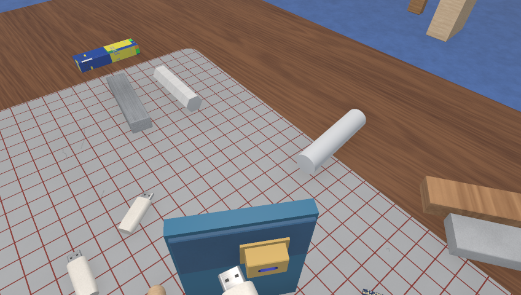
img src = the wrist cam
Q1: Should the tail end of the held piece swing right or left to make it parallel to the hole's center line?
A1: left

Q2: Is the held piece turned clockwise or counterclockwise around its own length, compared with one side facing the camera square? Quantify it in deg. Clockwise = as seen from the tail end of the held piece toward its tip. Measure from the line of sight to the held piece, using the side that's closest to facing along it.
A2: 5° clockwise

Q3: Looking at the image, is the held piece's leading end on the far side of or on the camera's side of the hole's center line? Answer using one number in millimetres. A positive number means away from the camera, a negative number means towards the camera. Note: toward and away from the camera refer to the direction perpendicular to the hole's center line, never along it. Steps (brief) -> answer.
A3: Tip at (228, 270), hole at (268, 269)
Gap along the axis ≈ 7.6 mm
Pushed straight in, it lands at (226, 250)
Its miss has a component of 26.4 px towards the camera
Scale that way ≈ 1.06 px/mm
Offset = 26.4 / 1.06 = 24.9 mm
Final answer: -24.9
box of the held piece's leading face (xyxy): [217, 265, 239, 276]
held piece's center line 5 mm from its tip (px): (234, 283)
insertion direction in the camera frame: [-0.18, -0.71, 0.68]
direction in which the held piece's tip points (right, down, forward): [-0.44, -0.67, 0.60]
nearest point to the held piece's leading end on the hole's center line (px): (271, 287)
